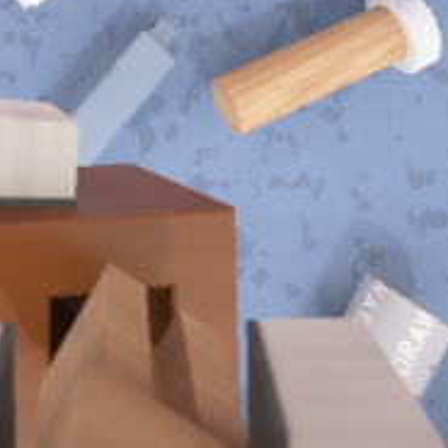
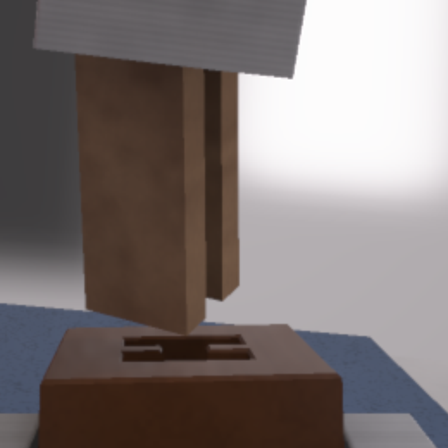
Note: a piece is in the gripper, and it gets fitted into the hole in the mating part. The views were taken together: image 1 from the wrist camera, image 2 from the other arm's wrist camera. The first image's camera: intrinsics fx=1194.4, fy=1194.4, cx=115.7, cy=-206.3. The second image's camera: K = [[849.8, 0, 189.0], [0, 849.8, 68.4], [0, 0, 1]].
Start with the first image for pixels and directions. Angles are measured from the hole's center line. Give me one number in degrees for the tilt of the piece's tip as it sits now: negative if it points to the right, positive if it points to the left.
-19°

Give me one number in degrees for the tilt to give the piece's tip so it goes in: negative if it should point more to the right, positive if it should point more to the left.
+19°

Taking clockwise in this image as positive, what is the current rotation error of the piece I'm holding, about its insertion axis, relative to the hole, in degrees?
+32°

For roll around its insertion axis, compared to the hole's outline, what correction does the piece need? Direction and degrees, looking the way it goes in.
Counterclockwise 32°

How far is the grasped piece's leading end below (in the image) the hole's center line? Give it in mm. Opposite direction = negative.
-2.1

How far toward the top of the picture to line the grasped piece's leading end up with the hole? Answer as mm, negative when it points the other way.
-2.1
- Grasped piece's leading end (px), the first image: [130, 354]
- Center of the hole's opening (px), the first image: [113, 361]
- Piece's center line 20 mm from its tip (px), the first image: [131, 427]
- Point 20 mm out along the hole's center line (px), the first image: [190, 433]
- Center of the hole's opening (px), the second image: [184, 347]
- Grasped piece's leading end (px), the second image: [164, 297]
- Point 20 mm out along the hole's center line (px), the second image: [183, 157]
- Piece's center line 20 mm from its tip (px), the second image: [160, 115]
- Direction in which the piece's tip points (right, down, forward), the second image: [0.01, 0.98, 0.21]
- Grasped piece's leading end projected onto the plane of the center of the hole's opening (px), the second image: [164, 347]
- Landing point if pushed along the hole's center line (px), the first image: [112, 338]
